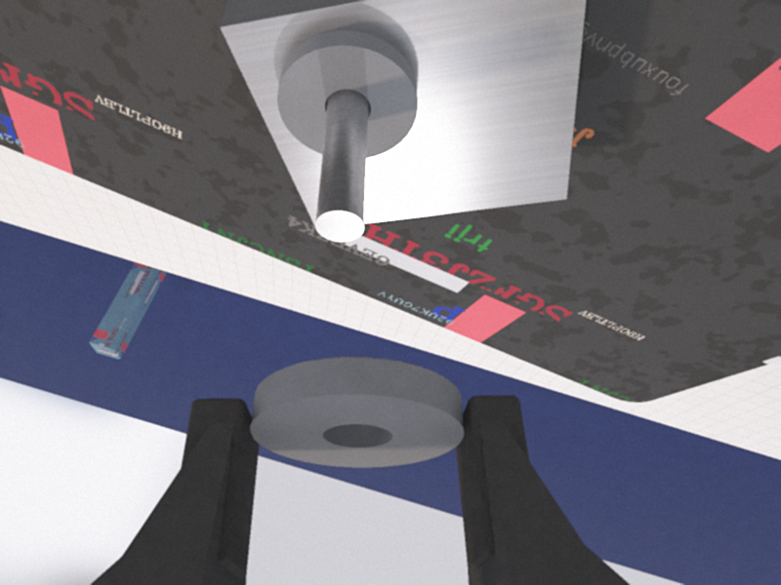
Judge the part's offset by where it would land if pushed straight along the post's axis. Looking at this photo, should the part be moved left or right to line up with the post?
It should be moved left.
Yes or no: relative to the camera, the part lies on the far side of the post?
No
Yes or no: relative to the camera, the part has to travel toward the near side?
No
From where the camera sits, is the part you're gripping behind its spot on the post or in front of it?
In front
